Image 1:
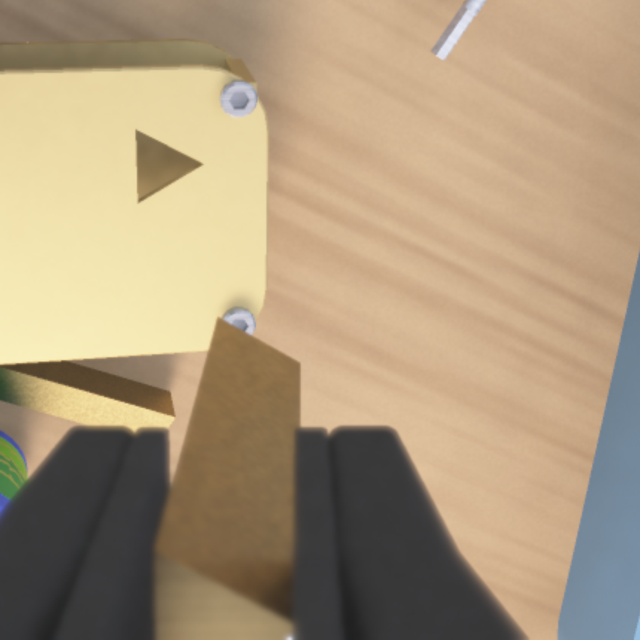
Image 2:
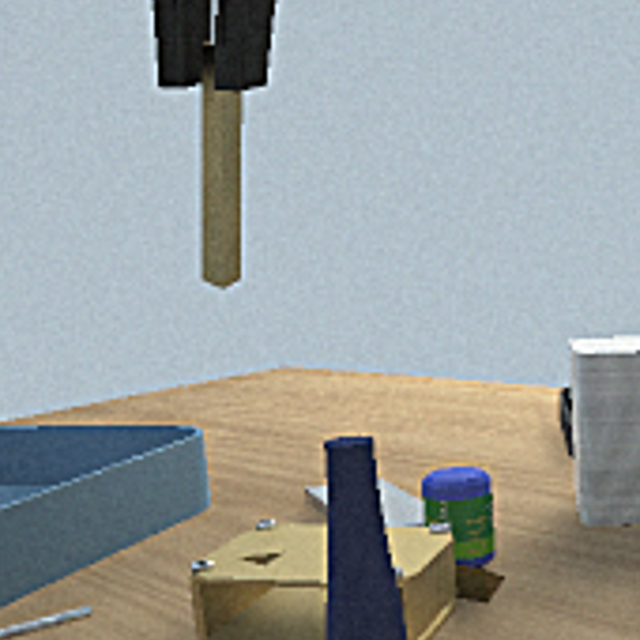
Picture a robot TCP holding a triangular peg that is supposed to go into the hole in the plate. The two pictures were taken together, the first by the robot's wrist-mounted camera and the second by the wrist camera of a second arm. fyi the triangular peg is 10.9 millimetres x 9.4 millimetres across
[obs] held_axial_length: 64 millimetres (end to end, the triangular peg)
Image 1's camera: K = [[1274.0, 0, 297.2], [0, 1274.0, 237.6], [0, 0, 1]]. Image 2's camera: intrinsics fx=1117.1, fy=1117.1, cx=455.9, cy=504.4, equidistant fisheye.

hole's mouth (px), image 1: [159, 165]
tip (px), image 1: [245, 362]
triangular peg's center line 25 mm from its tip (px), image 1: [234, 432]
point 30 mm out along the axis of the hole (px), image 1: [176, 227]
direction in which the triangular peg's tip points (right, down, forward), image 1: [0.00, -0.17, 0.99]
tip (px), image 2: [222, 282]
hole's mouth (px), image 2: [262, 558]
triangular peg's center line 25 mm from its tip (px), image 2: [221, 193]
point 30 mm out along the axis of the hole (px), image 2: [251, 455]
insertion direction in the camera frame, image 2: [0.06, 0.97, 0.25]
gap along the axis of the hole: 78.1 mm
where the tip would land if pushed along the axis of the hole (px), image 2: [250, 559]
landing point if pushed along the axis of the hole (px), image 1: [178, 158]

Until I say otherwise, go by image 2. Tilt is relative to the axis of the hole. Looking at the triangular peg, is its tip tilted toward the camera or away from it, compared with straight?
away

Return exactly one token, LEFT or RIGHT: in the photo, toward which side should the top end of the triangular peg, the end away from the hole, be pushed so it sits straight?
LEFT

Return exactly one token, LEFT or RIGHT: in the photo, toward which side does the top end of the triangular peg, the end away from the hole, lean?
RIGHT

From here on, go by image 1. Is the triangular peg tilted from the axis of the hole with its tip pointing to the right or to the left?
right

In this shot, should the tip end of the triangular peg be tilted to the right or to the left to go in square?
It should be tilted to the left.

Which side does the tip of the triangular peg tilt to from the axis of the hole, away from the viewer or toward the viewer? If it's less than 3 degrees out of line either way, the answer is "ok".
away

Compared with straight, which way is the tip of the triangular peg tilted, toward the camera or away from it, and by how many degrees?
Away from the camera, 14°
